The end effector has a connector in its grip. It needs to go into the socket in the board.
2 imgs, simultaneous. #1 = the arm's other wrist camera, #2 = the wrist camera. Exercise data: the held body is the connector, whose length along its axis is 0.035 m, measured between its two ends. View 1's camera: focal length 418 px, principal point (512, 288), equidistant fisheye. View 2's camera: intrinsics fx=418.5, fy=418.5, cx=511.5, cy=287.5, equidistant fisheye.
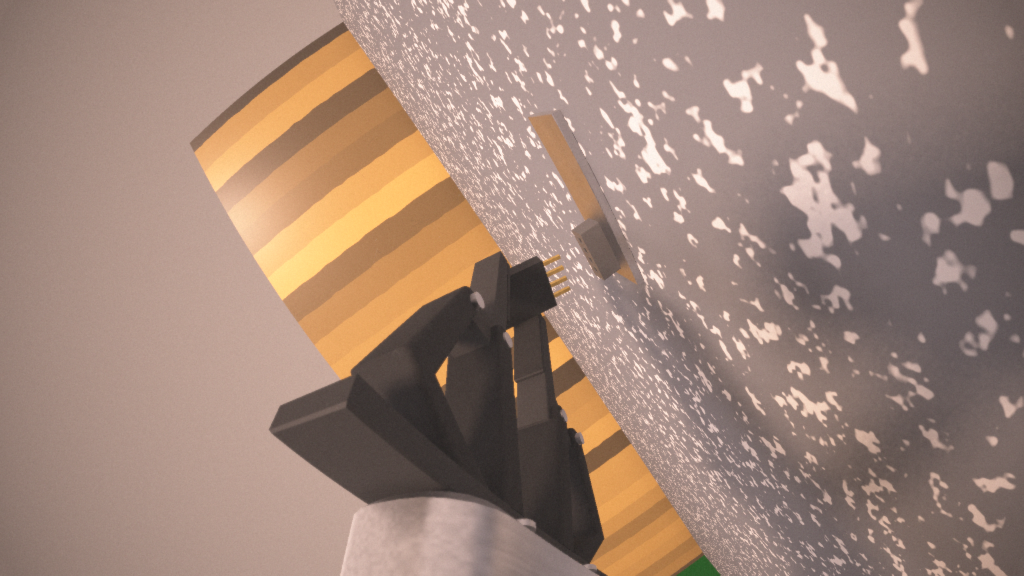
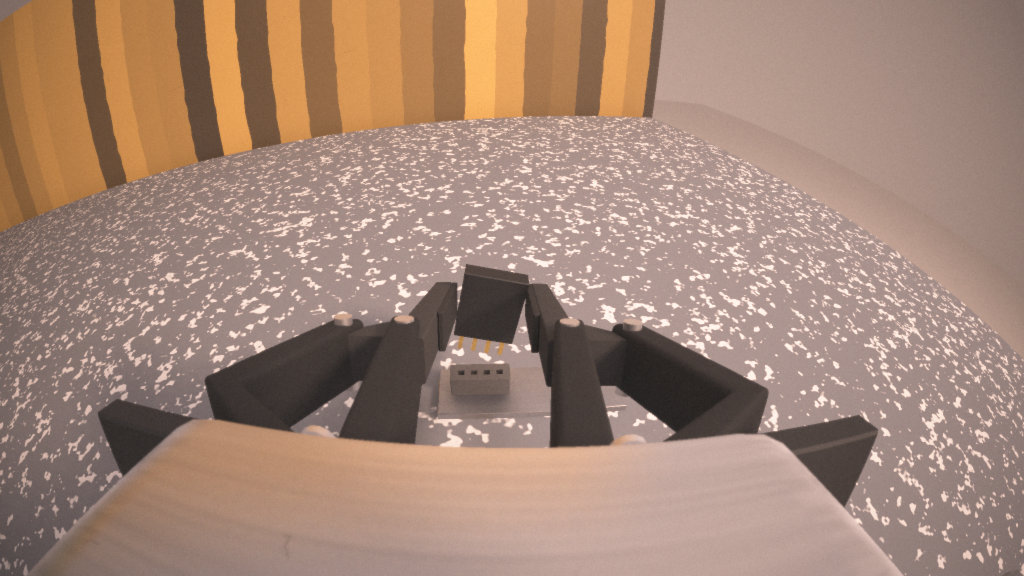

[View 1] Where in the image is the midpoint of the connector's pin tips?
(564, 272)
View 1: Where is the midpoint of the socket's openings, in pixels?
(588, 255)
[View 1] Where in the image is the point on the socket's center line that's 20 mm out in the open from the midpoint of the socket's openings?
(548, 283)
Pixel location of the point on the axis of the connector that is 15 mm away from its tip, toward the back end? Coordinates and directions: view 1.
(531, 288)
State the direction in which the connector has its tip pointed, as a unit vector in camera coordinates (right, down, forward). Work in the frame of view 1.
[0.90, -0.42, 0.13]
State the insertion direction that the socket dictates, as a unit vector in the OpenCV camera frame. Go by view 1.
[0.82, -0.57, 0.05]
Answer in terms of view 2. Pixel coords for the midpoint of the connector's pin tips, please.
(479, 350)
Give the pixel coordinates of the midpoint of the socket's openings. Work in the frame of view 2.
(480, 371)
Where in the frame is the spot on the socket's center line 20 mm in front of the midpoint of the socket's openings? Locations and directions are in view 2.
(478, 334)
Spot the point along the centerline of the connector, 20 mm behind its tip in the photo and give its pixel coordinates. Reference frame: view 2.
(489, 309)
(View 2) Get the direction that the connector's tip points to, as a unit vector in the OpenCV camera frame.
[-0.21, 0.81, 0.55]
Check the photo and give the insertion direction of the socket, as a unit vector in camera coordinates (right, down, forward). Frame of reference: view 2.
[-0.03, 0.82, 0.58]
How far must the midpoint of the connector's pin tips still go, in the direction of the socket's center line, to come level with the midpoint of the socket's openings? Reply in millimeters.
12.1 mm
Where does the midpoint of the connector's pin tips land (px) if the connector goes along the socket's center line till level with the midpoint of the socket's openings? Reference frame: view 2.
(480, 372)
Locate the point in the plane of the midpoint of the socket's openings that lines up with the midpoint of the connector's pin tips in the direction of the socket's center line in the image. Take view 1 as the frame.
(588, 255)
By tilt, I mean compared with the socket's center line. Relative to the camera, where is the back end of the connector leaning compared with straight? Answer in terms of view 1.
Toward the camera
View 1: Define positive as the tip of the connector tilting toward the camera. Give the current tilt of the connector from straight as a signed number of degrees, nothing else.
-5
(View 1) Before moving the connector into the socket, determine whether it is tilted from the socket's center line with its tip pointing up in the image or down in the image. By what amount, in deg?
9° down
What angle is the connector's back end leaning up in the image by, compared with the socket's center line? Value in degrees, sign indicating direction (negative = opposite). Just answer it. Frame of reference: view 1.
+9
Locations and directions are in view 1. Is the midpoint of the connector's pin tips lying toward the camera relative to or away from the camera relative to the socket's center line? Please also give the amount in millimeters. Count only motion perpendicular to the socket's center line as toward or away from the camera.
0.4 mm toward
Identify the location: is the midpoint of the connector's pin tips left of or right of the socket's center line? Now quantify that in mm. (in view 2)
0.1 mm right
